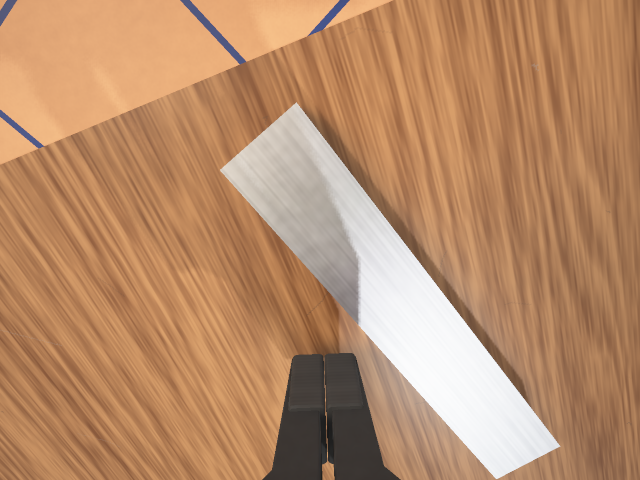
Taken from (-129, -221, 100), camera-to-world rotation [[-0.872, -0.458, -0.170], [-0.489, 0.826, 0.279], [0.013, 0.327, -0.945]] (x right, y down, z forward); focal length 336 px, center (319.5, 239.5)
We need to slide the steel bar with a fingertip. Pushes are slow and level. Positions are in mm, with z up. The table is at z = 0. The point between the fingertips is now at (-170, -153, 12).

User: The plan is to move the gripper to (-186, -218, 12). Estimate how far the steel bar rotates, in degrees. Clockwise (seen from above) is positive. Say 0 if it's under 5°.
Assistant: 37
